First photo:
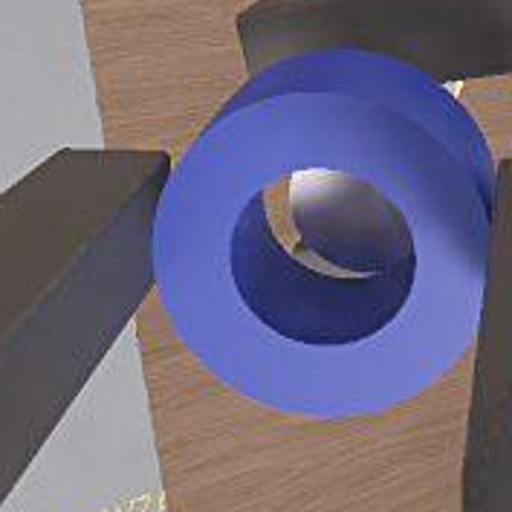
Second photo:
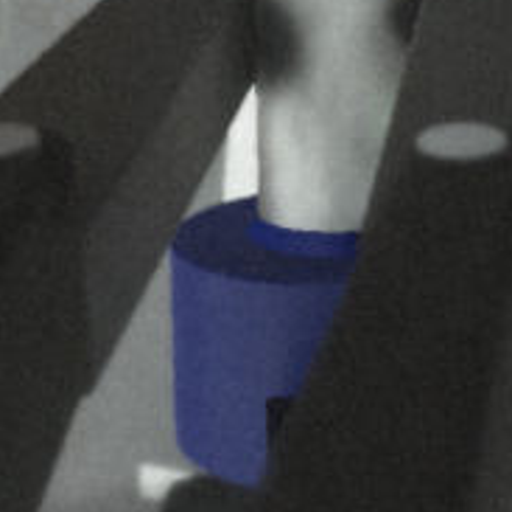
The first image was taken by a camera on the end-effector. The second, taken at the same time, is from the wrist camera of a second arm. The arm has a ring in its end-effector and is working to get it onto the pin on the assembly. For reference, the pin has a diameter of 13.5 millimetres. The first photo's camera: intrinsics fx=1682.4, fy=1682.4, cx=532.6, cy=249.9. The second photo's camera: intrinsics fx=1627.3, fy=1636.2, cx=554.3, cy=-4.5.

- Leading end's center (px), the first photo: [347, 199]
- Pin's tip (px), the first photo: [368, 199]
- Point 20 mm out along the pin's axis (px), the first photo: [349, 276]
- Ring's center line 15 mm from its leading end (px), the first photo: [324, 255]
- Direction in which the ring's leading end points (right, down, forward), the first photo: [0.01, -0.31, 0.95]
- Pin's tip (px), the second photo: [345, 208]
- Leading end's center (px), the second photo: [337, 228]
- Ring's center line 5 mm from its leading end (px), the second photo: [337, 289]
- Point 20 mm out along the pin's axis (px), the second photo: [349, 455]
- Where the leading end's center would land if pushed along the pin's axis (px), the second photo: [336, 203]
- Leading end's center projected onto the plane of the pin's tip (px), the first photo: [348, 192]

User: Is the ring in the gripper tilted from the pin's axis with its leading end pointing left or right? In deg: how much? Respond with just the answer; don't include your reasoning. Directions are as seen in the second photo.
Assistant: Right, 0.3°

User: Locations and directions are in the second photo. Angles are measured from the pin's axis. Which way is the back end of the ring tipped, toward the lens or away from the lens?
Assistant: Away from the lens

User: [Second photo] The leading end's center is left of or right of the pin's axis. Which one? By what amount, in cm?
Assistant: Left, 0.07 cm

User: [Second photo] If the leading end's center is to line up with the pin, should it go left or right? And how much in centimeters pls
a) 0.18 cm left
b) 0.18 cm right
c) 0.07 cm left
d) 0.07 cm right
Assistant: d

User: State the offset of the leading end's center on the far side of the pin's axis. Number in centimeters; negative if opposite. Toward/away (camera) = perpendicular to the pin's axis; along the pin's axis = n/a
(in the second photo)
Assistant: 0.16
